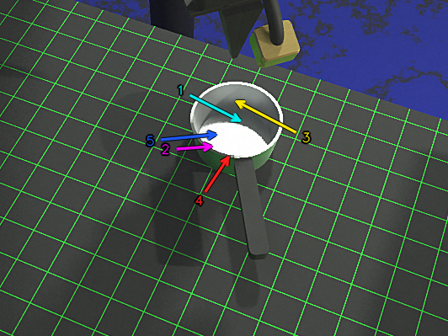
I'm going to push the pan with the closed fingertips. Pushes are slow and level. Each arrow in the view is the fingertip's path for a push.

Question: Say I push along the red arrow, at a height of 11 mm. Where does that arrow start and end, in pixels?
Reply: From (205, 191) to (228, 157)

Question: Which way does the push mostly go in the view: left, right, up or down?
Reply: up

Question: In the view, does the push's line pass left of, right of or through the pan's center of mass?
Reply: Through it

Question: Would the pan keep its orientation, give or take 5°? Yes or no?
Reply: Yes
